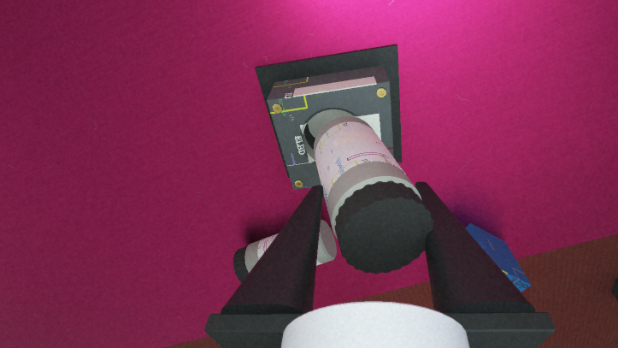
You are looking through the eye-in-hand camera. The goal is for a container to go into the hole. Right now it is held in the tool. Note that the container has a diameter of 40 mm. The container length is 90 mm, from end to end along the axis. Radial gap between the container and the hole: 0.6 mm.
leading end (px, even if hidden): (345, 147)
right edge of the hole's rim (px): (365, 139)
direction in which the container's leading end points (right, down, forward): [-0.19, -0.54, 0.82]
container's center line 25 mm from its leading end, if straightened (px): (346, 168)
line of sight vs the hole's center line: 27°
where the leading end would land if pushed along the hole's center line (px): (344, 138)
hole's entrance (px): (334, 141)
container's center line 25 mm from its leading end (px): (353, 164)
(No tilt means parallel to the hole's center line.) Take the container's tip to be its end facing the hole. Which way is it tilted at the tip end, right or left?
left
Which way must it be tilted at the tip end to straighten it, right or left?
right
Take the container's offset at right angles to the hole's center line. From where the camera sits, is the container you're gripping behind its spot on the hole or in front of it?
In front
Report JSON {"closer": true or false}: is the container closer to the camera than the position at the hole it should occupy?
{"closer": true}
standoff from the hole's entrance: 12.4 mm
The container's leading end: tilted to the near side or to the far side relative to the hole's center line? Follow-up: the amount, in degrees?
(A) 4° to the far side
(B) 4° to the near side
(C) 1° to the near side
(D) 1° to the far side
A
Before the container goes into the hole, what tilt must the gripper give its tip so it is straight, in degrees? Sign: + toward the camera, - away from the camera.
+4°
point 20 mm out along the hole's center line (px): (334, 156)
